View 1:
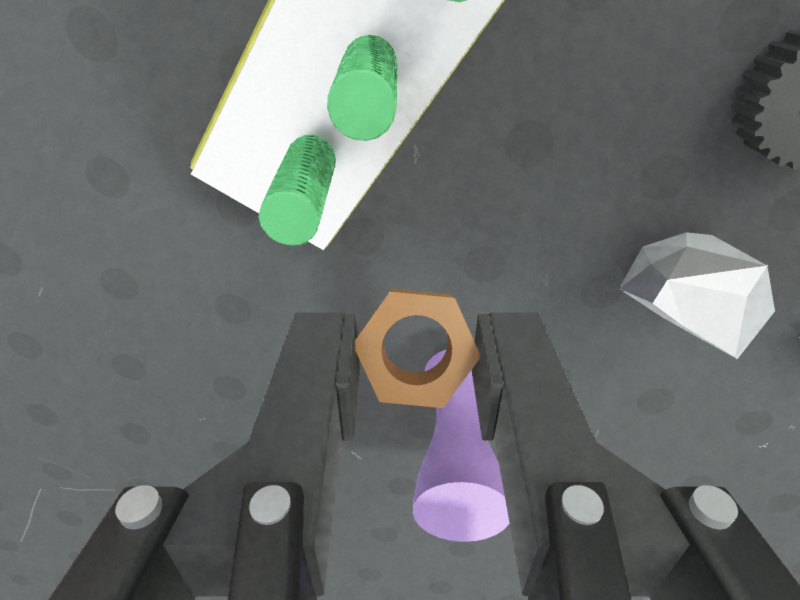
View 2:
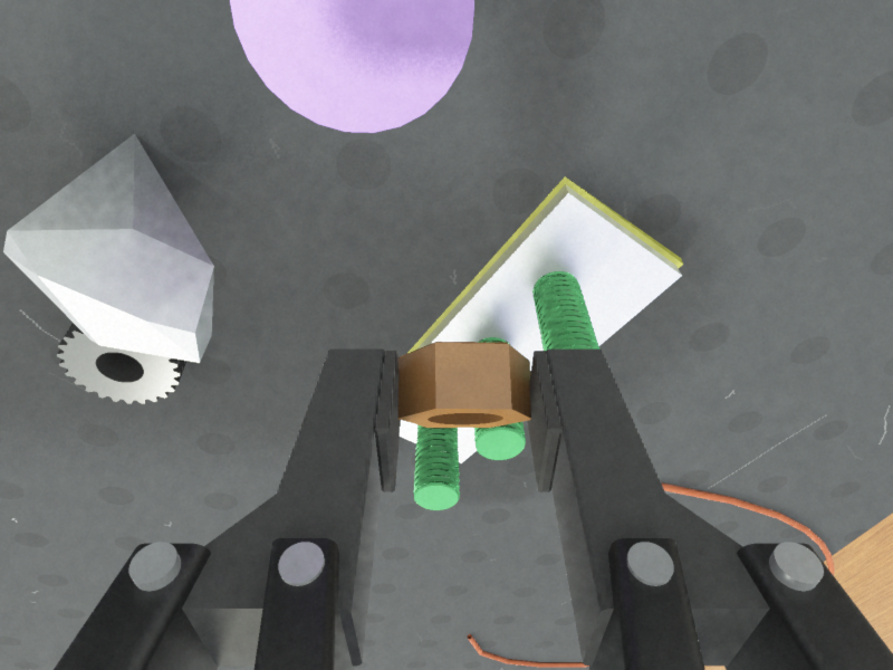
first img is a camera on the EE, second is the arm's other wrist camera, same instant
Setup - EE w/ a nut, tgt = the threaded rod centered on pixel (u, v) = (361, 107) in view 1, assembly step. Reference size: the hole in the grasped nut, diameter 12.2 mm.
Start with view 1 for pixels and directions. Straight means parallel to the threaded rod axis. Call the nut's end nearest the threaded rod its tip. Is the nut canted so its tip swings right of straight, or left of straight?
Right
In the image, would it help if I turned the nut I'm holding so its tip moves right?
No
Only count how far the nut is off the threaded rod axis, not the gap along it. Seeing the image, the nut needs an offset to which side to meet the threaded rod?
The left
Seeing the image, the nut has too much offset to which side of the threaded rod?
The right
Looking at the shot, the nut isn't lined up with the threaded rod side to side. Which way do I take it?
Left
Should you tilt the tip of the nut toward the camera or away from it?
toward
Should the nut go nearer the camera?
Yes
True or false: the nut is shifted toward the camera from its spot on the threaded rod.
False
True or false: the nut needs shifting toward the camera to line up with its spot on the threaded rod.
True
